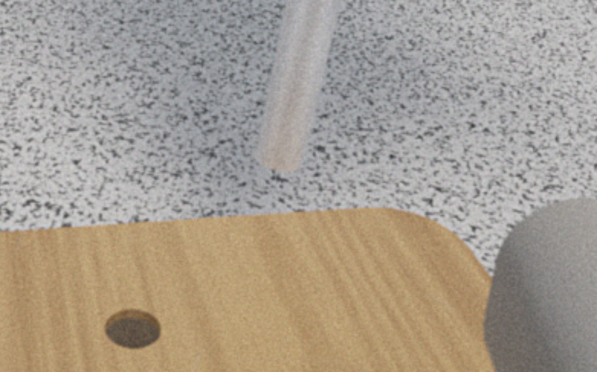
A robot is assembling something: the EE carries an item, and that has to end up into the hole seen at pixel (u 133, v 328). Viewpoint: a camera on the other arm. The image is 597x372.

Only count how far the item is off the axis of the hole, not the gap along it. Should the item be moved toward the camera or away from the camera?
toward the camera
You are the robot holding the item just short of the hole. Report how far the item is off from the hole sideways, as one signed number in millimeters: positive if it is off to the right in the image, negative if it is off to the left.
+19.8 mm
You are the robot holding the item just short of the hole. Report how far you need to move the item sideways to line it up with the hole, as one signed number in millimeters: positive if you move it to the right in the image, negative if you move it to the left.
-19.8 mm
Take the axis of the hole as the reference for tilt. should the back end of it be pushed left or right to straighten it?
left
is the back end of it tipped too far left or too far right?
right
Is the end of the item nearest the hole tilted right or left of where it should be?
left
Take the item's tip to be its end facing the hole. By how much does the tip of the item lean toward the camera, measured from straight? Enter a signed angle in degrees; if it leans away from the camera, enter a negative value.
9°
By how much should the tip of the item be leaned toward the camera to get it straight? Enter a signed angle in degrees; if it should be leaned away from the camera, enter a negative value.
-9°
